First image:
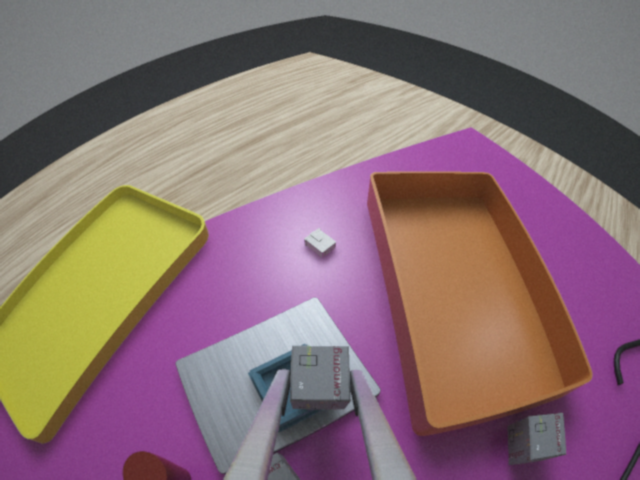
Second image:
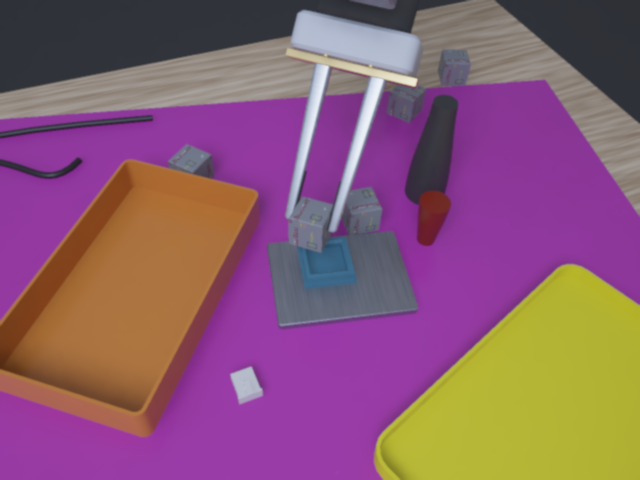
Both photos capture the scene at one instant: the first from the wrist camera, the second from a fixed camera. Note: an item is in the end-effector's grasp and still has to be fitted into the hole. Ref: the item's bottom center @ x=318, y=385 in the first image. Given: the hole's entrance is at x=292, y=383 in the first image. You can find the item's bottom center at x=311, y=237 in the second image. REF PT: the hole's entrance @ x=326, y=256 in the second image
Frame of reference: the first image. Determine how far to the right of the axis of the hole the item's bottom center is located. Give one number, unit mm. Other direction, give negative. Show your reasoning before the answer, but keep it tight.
Bottom at x=318, y=385, hole at x=292, y=383
Gap along the axis ≈ 11.5 mm
Pushed straight in, it lands at x=318, y=390
Its miss has a component of 25.2 px to the right
Scale that way ≈ 1.74 px/mm
Offset = 25.2 / 1.74 = 14.5 mm
Final answer: 14.5
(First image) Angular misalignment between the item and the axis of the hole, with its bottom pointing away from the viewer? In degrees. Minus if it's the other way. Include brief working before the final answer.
If it were straight, the item would be seen about 16° from end-on
It's seen about 12° from end-on
Its top leans 16 - 12 = 4° toward the viewer, so its bottom points away from the viewer
Final answer: 4
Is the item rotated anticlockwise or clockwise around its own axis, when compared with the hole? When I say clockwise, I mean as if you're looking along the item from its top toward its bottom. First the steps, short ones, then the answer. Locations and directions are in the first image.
Across its bottom, its midline runs from x=295, y=384 to x=342, y=385
Matched to the hole, that would run from x=297, y=396 to x=339, y=374
So it's rolled about 30° clockwise
Final answer: clockwise
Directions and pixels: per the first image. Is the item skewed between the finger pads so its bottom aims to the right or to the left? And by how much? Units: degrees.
left, 2°
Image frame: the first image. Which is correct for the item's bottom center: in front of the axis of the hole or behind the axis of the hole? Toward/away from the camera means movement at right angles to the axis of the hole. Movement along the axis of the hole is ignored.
in front
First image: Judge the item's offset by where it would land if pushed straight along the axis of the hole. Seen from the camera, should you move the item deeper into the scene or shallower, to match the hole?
Deeper
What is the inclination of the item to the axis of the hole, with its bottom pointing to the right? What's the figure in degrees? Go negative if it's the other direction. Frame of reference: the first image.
-2
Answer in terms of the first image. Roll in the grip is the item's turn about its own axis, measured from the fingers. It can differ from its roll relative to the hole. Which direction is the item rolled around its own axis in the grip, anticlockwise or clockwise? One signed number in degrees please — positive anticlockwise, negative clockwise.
0
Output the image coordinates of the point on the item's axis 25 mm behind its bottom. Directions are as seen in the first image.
x=320, y=374
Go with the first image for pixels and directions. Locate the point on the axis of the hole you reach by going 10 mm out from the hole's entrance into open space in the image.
x=290, y=378
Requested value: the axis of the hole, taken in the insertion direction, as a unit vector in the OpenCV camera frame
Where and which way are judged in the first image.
[0.01, 0.66, 0.75]
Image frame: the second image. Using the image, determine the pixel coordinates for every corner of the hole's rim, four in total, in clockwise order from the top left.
x=306, y=244, x=341, y=241, x=347, y=268, x=312, y=272
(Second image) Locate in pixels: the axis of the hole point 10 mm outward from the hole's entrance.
x=327, y=248
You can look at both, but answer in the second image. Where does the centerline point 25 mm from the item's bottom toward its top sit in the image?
x=311, y=214
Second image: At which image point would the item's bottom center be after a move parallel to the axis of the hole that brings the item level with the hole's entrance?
x=310, y=246
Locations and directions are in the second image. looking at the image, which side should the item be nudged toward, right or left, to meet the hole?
right
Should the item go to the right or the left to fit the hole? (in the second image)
It should go to the right.
